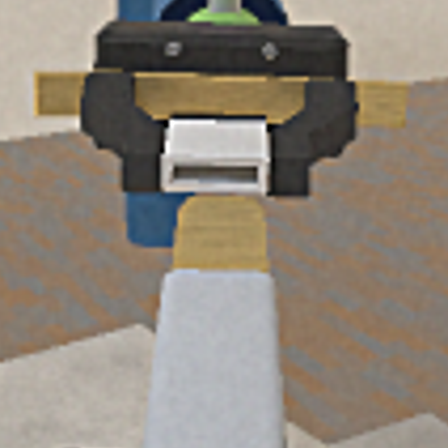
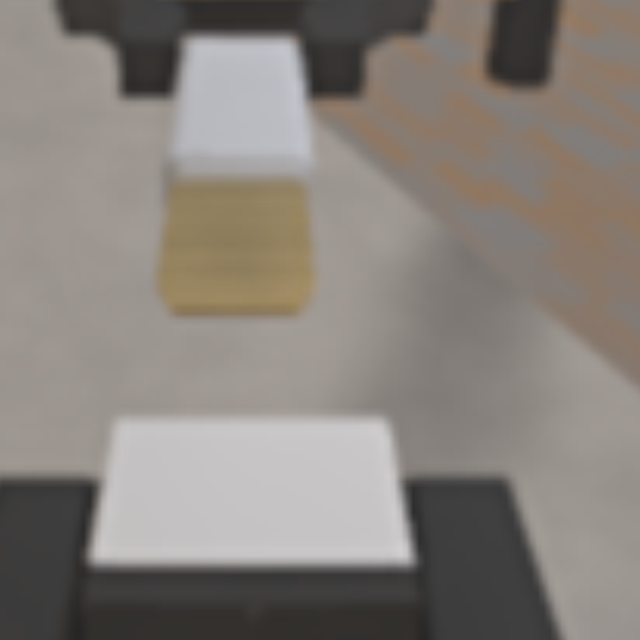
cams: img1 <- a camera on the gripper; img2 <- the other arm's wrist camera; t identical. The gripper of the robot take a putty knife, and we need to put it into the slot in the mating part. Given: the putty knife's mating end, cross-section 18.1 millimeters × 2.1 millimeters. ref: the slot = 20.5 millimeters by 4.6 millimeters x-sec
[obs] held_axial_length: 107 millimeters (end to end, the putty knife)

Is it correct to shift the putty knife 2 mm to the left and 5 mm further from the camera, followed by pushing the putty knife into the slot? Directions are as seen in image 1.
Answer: Yes. It's already straight, so go ahead.
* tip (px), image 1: [221, 198]
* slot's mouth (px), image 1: [215, 174]
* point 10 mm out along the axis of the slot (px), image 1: [215, 191]
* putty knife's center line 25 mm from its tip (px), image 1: [220, 252]
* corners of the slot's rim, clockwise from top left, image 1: [173, 164], [258, 167], [257, 184], [173, 182]
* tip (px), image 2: [235, 313]
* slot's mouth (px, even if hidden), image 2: [250, 462]
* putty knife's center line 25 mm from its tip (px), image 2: [237, 230]
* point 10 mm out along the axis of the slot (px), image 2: [250, 413]
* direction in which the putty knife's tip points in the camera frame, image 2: [0.02, 0.25, -0.97]
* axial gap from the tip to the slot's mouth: 24 mm
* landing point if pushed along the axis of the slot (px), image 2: [232, 419]
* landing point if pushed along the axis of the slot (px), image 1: [223, 156]
